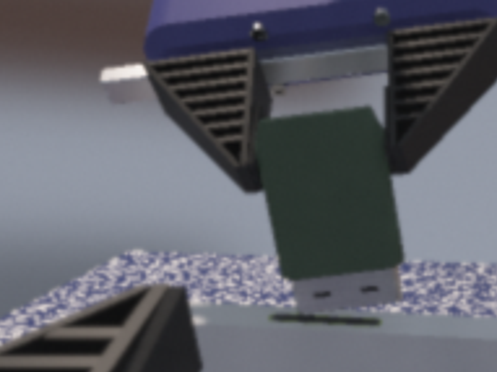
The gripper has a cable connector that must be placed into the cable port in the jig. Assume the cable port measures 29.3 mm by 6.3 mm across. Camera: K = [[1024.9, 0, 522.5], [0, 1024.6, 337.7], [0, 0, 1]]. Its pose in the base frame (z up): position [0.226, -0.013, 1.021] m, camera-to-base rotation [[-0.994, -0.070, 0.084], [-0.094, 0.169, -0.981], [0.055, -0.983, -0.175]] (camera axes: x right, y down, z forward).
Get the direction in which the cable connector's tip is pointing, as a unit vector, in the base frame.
[-0.16, -0.17, -0.97]
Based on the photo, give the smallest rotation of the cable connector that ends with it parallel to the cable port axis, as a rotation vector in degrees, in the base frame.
[1, -10, 2]
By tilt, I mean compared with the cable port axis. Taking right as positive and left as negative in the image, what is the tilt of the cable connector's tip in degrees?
10°
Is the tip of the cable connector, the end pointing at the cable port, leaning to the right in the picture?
Yes
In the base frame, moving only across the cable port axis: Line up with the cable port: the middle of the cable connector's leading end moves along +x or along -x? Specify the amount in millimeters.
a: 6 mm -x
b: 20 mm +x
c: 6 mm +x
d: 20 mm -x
c
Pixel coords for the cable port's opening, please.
(325, 319)
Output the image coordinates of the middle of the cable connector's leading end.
(350, 305)
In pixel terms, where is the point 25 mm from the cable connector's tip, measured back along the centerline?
(333, 214)
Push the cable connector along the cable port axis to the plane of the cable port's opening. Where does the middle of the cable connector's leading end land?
(350, 320)
